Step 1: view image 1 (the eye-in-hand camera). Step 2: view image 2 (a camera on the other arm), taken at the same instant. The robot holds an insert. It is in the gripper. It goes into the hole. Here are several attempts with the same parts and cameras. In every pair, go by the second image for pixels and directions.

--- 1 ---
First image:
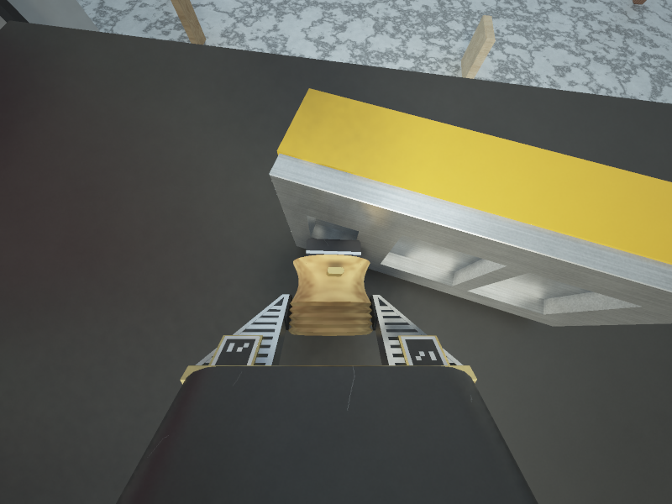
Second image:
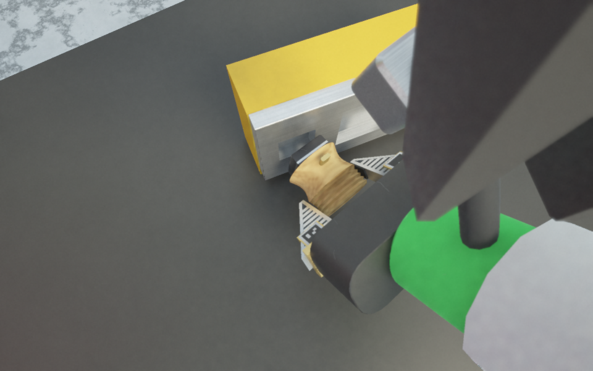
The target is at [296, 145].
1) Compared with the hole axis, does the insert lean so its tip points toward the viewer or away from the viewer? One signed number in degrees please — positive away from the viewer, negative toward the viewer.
-8
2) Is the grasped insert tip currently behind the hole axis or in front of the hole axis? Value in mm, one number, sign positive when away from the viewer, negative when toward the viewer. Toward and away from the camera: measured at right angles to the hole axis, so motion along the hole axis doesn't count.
+1.1
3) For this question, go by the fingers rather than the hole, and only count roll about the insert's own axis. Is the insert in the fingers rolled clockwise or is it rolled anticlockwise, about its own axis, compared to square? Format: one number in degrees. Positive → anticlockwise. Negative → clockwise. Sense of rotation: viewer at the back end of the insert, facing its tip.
-5
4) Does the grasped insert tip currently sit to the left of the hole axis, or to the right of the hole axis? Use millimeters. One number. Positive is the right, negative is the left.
+1.9

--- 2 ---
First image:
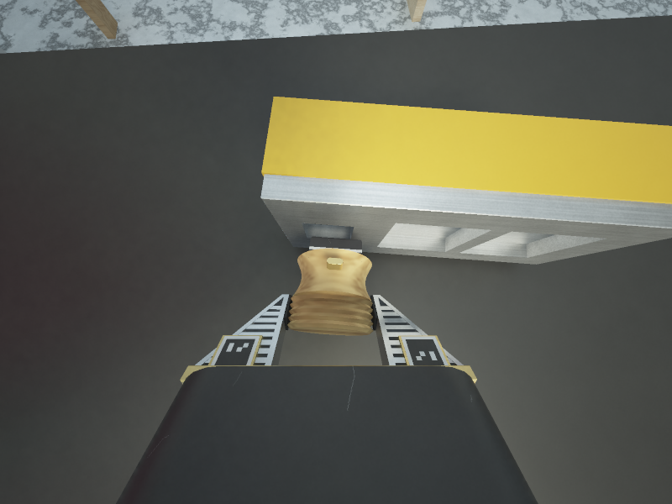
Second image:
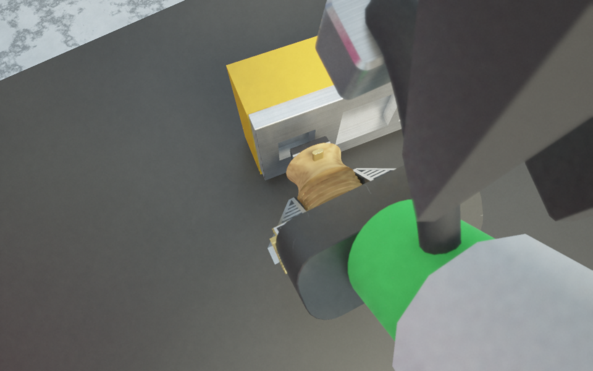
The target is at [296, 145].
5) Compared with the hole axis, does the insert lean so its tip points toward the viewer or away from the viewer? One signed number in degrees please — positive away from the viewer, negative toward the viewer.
+13
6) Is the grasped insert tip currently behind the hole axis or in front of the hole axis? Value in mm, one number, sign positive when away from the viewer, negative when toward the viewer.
+1.1
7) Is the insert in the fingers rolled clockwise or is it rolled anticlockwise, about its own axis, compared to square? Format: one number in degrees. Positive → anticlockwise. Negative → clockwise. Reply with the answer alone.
-1
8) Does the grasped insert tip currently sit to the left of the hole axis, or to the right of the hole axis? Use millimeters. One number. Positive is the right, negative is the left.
+5.1

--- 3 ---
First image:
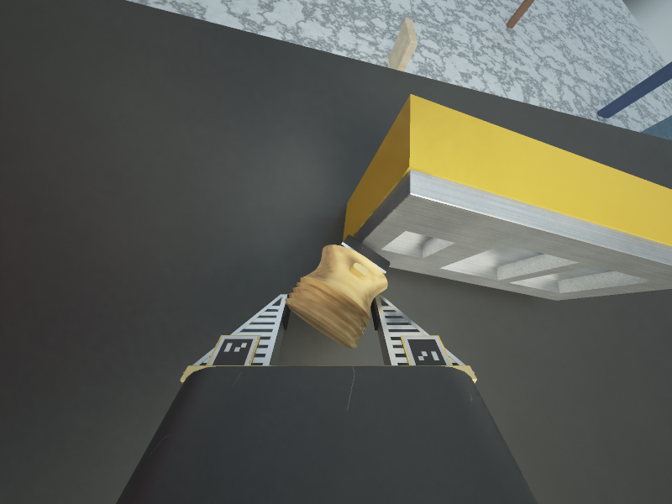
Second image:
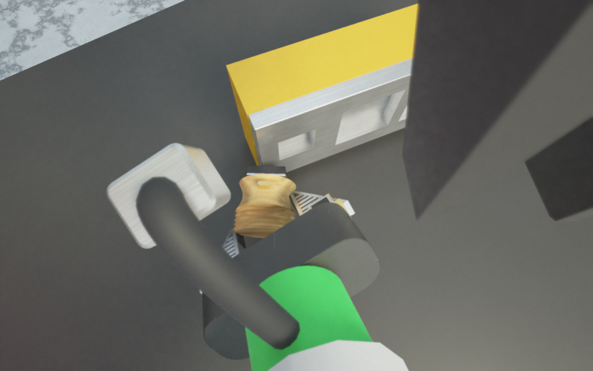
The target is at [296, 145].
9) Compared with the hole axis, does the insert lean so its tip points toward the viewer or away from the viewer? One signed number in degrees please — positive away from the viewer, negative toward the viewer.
+6
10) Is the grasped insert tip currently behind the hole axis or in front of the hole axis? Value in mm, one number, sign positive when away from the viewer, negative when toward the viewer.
+11.9
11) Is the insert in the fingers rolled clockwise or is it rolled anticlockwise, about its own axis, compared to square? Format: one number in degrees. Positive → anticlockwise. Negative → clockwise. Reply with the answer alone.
-15
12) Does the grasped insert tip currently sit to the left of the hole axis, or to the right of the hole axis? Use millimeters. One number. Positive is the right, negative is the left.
-27.8
